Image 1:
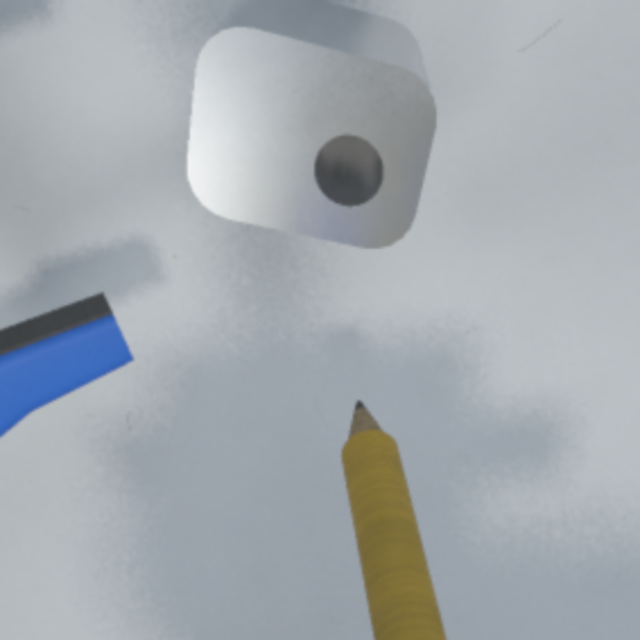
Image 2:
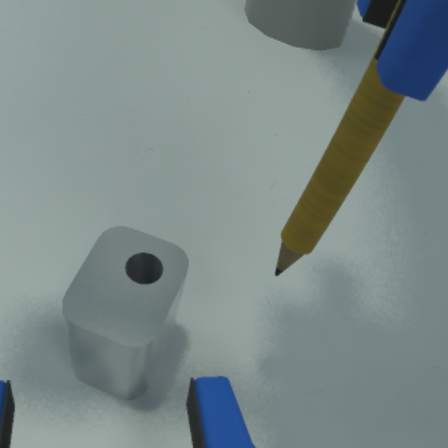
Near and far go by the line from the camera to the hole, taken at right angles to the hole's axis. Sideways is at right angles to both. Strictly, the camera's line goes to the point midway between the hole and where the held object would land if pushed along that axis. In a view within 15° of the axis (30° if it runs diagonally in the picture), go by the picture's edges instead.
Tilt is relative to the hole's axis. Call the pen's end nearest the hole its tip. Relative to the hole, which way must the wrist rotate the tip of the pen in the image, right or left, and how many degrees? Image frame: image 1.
Right, 7.1 degrees
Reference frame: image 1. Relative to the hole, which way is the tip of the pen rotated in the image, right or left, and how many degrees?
Left, 7.1 degrees
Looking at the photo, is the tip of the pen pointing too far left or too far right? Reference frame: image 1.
It's pointing too far left.
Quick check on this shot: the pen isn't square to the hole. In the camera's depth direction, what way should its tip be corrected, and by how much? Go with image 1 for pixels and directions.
Away from the camera, 6.6°
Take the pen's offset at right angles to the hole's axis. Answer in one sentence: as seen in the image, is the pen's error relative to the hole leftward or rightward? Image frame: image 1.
Its error is rightward.
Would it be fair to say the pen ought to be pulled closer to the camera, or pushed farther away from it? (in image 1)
pulled
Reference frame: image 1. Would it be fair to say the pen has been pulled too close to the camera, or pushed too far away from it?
pushed
